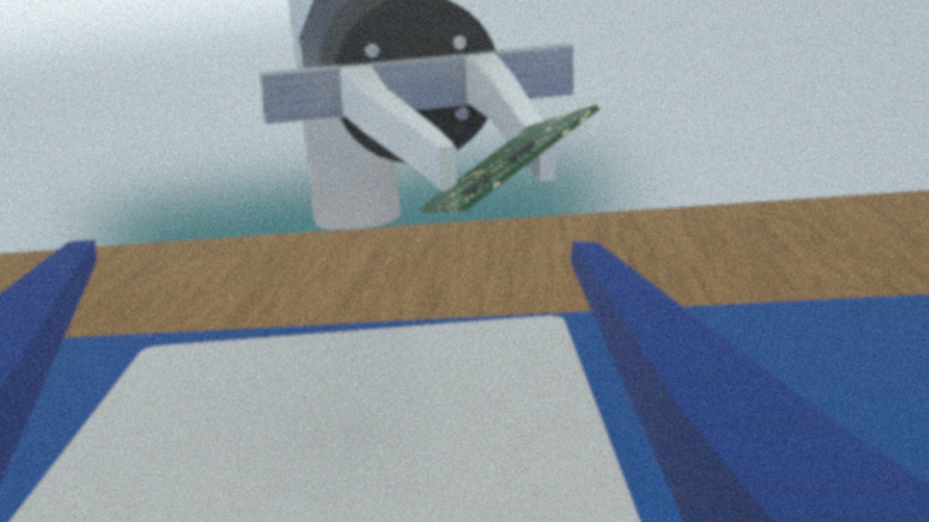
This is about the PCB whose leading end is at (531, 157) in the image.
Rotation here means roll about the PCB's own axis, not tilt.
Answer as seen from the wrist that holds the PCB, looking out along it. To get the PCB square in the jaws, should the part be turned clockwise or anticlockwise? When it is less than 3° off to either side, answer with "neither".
Anticlockwise

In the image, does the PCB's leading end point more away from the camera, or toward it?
Toward
